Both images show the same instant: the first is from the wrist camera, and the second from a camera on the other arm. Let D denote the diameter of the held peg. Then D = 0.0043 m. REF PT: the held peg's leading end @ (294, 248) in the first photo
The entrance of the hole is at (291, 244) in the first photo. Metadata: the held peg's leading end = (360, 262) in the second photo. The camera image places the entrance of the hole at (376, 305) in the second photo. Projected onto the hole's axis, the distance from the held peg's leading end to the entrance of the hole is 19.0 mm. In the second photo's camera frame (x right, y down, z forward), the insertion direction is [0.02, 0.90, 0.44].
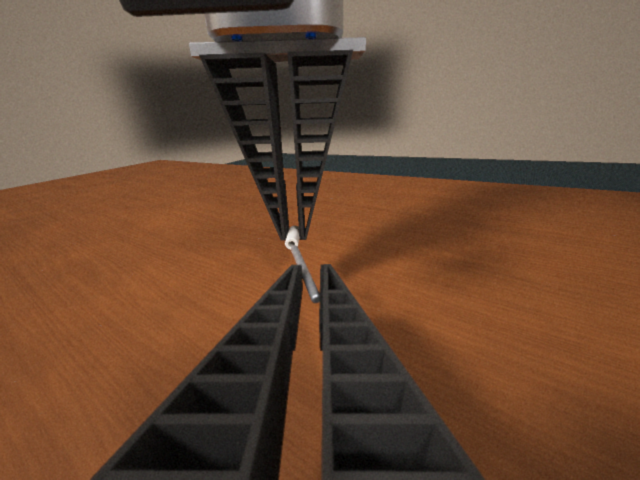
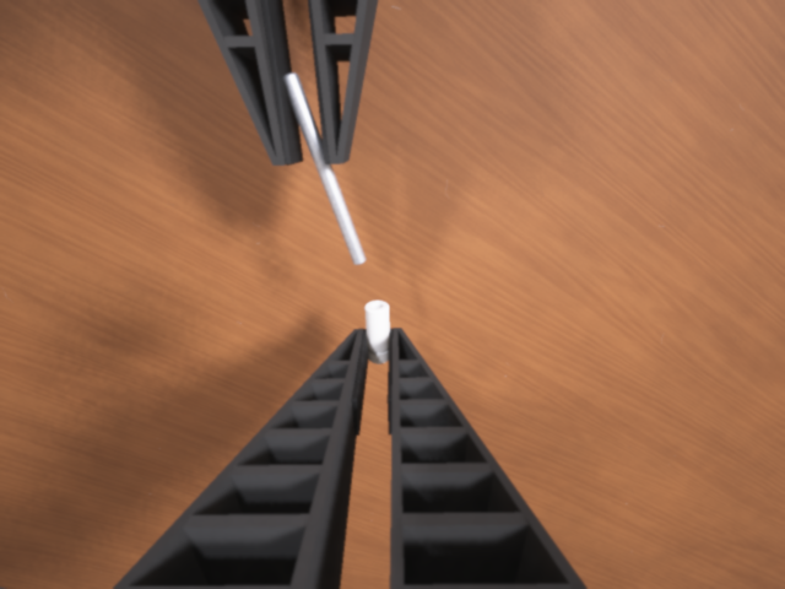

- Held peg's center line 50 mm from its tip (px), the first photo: (315, 297)
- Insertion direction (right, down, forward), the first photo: [0.01, -0.42, 0.91]
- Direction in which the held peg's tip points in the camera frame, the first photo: [-0.26, -0.38, 0.89]
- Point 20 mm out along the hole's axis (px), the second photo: (374, 252)
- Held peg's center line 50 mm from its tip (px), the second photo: (292, 83)
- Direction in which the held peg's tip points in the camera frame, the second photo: [0.30, 0.85, 0.44]
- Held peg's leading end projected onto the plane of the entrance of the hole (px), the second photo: (363, 315)
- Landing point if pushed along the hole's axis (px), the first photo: (297, 234)
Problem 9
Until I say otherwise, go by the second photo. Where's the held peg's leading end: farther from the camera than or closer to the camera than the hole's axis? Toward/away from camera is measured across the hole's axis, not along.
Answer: Closer
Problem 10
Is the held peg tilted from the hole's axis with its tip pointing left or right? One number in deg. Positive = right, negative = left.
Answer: 16
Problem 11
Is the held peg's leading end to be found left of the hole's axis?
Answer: Yes
